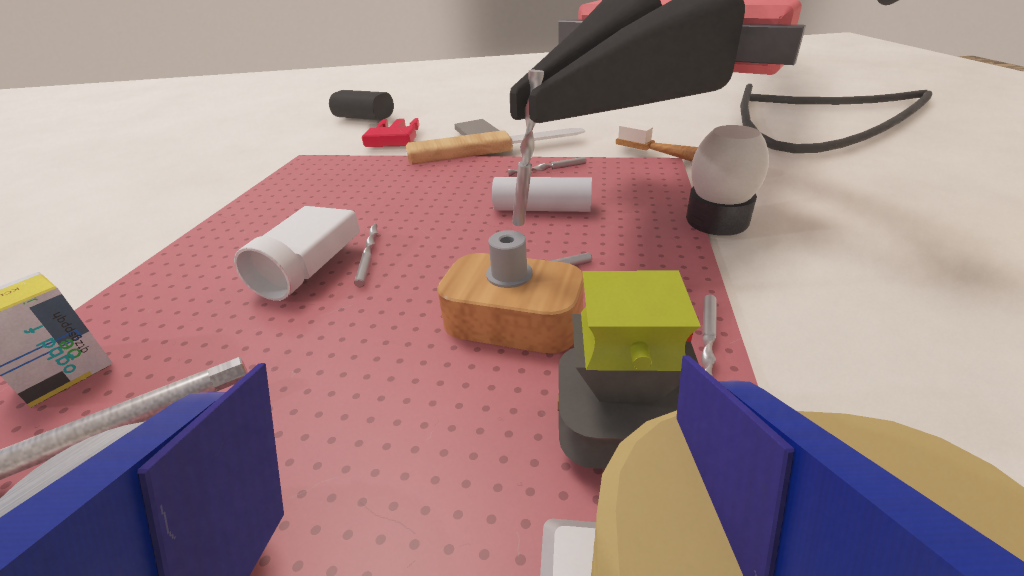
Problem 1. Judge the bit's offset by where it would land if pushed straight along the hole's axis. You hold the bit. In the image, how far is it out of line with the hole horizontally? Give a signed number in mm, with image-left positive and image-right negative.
-4.4 mm
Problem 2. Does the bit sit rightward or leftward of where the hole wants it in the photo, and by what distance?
Rightward, 4.4 mm
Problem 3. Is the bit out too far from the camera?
Yes
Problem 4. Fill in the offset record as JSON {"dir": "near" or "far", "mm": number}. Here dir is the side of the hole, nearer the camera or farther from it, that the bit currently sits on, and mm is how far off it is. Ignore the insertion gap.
{"dir": "far", "mm": 5.8}
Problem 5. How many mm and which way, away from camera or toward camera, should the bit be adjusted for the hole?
5.8 mm toward the camera.
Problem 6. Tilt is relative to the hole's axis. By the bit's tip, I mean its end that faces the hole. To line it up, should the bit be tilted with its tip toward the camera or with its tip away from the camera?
Tilt it 6.1° with its tip toward the camera.
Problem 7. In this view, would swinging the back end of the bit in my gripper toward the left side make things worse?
No
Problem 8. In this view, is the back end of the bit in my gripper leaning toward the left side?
No
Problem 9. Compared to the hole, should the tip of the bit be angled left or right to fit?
Right.
